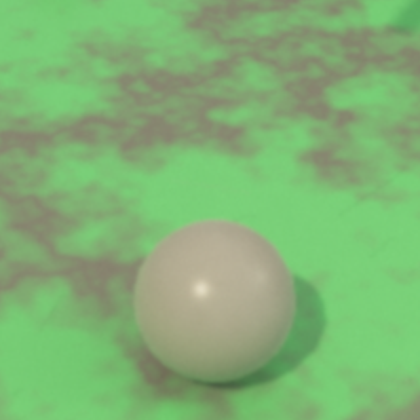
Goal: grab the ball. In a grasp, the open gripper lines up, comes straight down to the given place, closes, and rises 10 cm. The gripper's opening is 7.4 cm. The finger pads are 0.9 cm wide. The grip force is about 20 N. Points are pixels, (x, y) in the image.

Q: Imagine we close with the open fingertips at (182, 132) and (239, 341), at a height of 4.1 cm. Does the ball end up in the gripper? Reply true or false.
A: false
